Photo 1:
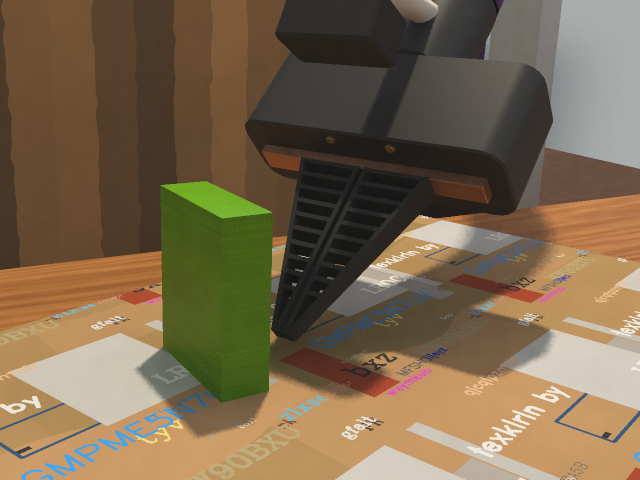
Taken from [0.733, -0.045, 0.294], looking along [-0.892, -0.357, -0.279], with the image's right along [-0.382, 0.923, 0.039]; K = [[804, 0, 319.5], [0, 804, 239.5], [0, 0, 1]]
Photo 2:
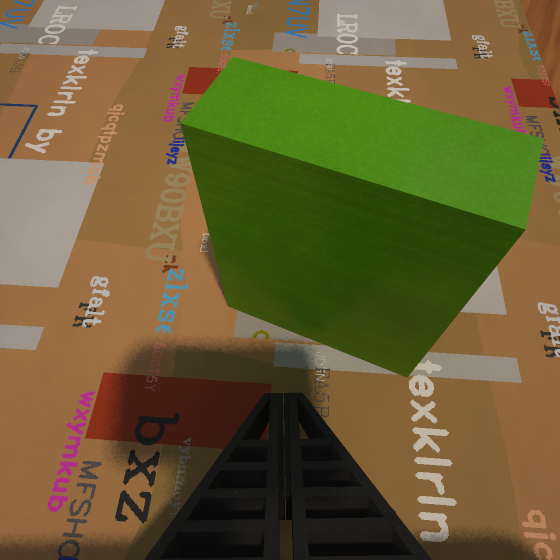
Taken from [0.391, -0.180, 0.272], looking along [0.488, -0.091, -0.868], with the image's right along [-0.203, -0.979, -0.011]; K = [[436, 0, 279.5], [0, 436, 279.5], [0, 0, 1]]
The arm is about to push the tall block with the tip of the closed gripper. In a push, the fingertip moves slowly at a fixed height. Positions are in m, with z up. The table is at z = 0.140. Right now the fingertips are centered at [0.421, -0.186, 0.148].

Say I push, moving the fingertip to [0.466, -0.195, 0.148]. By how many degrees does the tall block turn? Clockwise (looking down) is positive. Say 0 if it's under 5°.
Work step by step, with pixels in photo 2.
The push goes from [283, 403] to [281, 264].
In photo 2, it goes mostly up.
The center of mass is at [337, 248]. Projected to the push's height, it's at [327, 300].
The push's line passes left of the center of mass.
Pushing up, left of the center of mass, turns it clockwise.
Answer: 34

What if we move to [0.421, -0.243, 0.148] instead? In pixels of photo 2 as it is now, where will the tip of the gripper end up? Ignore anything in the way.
[473, 363]

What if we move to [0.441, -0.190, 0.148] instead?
[282, 335]
